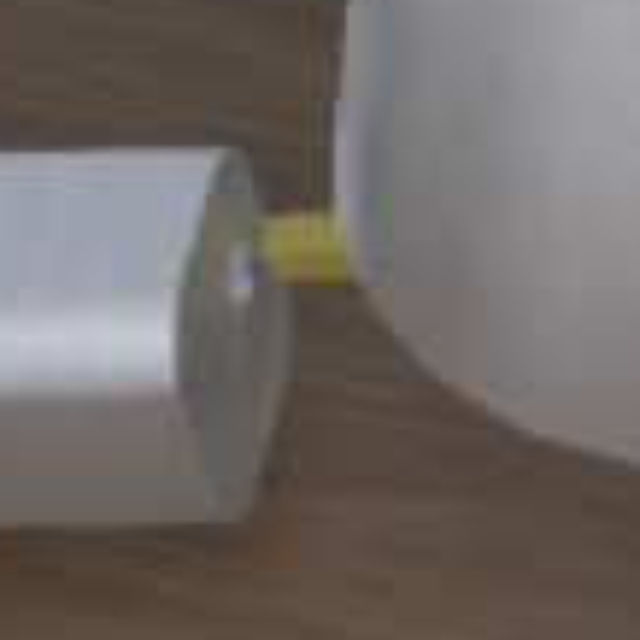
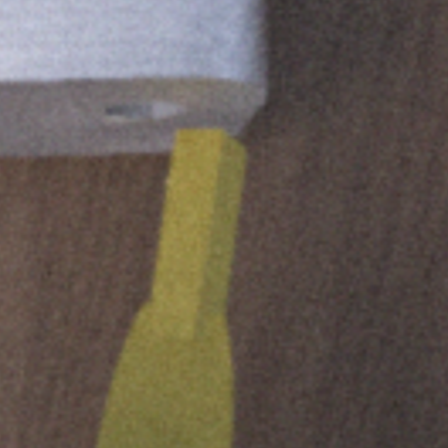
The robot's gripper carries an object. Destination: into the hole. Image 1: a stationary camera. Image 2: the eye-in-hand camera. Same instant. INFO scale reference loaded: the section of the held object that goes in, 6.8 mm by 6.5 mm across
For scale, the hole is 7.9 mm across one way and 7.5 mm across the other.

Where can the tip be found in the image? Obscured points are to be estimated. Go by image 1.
x=279, y=245
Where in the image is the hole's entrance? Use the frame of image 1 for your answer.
x=239, y=272
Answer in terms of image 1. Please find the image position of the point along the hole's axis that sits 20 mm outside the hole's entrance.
x=434, y=268
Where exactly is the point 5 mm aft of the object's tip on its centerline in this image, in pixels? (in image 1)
x=321, y=243
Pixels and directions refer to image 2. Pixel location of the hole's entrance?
x=144, y=112
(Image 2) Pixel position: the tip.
x=207, y=143
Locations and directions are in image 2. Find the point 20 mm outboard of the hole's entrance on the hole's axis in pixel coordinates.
x=149, y=346
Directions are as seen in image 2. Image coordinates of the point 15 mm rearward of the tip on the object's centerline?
x=183, y=305
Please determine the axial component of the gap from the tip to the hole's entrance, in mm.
2.3
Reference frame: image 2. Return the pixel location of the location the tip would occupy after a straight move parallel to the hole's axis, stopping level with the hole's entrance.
x=206, y=116
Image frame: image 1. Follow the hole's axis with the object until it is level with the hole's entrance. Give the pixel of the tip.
x=256, y=245
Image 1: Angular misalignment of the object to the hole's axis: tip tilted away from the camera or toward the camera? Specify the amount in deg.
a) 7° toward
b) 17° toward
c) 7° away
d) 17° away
d
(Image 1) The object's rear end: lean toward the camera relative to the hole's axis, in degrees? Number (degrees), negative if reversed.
17
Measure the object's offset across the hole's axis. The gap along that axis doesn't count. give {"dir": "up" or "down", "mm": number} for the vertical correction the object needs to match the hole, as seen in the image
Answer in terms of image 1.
{"dir": "down", "mm": 2.6}
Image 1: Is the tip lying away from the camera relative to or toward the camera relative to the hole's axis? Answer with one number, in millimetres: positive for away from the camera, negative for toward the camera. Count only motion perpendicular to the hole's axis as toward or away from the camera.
5.7
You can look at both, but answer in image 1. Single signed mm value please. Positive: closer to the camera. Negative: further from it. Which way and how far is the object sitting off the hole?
-5.7
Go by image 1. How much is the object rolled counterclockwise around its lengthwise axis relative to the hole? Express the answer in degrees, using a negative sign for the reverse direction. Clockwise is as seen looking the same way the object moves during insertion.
3
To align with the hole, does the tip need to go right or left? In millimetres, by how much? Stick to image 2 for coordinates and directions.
5.4 mm left
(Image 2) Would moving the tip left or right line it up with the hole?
Left
